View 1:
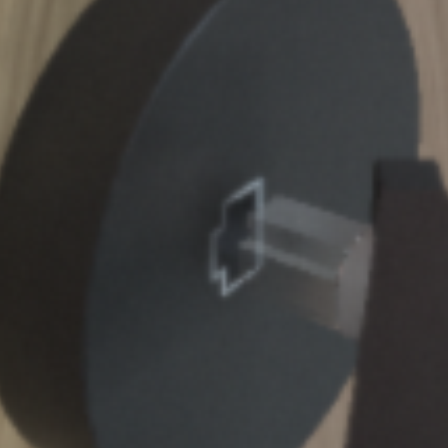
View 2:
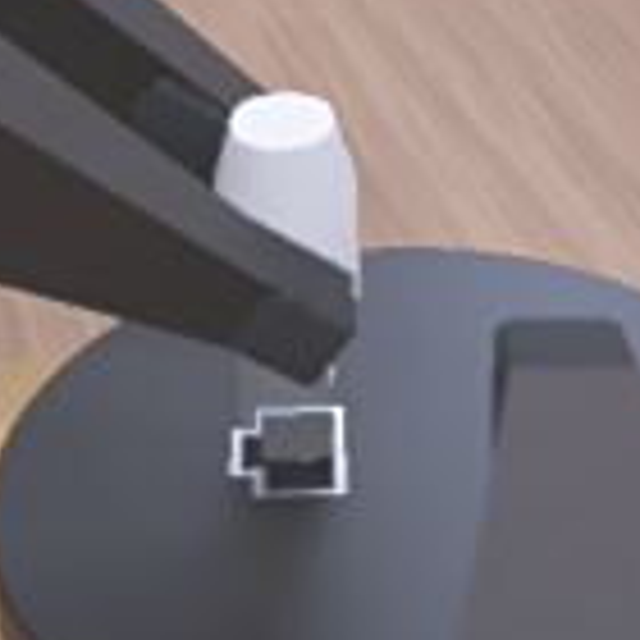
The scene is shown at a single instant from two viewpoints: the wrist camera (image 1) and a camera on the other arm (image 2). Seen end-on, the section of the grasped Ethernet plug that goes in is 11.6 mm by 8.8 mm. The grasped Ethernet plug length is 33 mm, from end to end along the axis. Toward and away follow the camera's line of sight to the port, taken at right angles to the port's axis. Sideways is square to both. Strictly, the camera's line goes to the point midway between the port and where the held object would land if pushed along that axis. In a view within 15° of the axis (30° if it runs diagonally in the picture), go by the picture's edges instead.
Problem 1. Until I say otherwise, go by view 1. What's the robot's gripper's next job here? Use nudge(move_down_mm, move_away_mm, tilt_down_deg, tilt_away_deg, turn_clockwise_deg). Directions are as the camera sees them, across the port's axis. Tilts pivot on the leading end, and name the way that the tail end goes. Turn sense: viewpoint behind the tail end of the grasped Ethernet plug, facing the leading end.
nudge(0.0, 0.0, 0, 0, 0)
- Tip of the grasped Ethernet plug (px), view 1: [262, 244]
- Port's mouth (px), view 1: [241, 236]
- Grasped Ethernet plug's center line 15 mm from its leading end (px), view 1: [359, 280]
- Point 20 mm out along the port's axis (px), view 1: [371, 284]
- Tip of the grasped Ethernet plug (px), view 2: [297, 423]
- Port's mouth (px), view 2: [299, 450]
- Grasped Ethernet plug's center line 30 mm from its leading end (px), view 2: [283, 154]
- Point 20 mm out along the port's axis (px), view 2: [290, 279]
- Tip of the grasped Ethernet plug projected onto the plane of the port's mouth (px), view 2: [299, 450]
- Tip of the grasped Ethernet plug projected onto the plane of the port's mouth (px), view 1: [241, 236]
